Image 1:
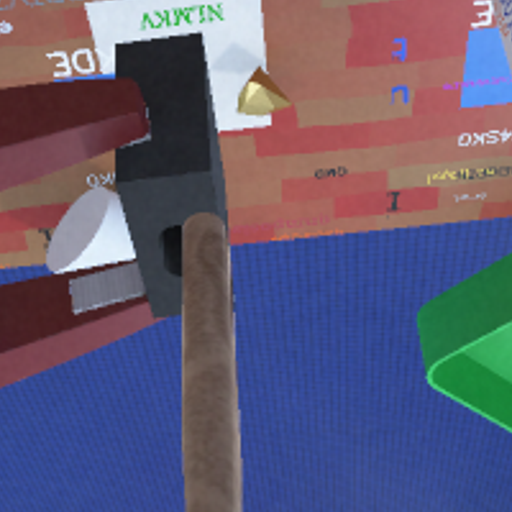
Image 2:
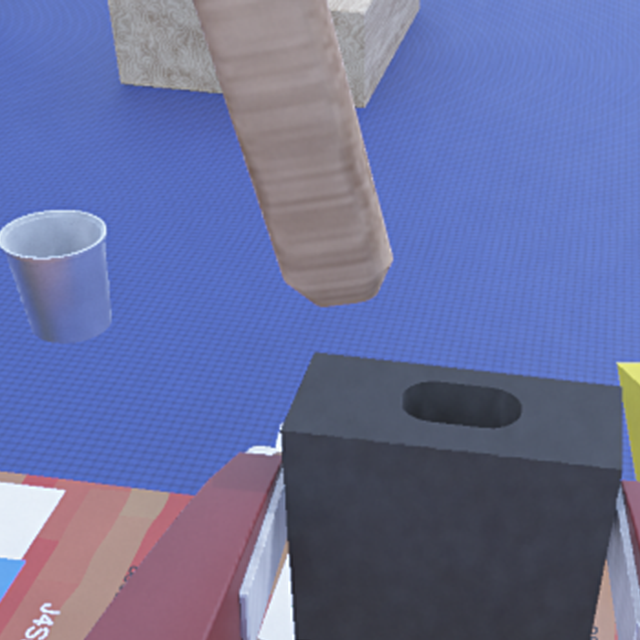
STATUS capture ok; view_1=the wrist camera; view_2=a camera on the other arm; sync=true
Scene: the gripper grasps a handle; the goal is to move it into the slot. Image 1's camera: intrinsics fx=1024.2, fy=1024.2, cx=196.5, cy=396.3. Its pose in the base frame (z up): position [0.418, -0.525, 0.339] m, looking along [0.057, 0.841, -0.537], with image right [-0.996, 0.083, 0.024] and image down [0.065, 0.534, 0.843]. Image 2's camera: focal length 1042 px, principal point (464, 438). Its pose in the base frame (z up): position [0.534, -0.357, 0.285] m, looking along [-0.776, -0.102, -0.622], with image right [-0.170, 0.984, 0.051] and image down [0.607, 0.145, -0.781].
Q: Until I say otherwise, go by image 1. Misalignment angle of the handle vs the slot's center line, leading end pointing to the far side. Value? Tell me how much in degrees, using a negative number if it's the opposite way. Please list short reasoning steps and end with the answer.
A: If it were straight, the handle would be seen about 48° from end-on
It's seen about 34° from end-on
Its rear end leans 48 - 34 = 14° to the near side, so its leading end points to the far side
Answer: 14
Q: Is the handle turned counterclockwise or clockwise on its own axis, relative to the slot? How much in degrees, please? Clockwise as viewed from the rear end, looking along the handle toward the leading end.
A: counterclockwise, 1°
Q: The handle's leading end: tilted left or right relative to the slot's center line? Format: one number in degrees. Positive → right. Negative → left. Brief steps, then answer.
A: Leading end at (206, 233)
50 mm back along its center line: (211, 435)
If it were straight, that would be at (221, 483)
The difference has a component of 8.4 px left
At about 6.84 px/mm, that's 8.4 / 6.84 = 1.2 mm
Its rear end leans asin(1.2 / 50) = 1° that way, so its leading end points right
Answer: 1
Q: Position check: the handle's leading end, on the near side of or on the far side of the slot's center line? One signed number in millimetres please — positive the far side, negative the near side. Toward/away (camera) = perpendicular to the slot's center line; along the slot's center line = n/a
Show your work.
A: Image 1: leading end at (206, 233), slot at (183, 251)
Image 2: leading end at (346, 296), slot at (461, 404)
Let g be the gap along the axis, d the offset away from image 1's camera, and s the offset to the right in image 1
s ≈ 4.6 mm
In image 1 it looks -3.1 mm out along the axis: 0.76 g + 0.65 d - 0.01 s = -3.1
In image 2 it looks -15.3 mm across the axis (right is positive): 0.98 d + 0.19 s = -15.3
Solving: g = 10.1 mm, d = -16.5 mm
Answer: -16.5
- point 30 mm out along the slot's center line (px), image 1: (188, 379)
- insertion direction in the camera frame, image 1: [-0.04, -0.84, 0.54]
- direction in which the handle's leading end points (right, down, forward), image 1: [-0.01, -0.69, 0.73]
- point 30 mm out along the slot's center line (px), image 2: (475, 179)
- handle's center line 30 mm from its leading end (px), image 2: (276, 55)
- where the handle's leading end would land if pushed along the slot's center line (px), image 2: (347, 363)
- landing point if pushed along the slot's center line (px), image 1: (204, 191)
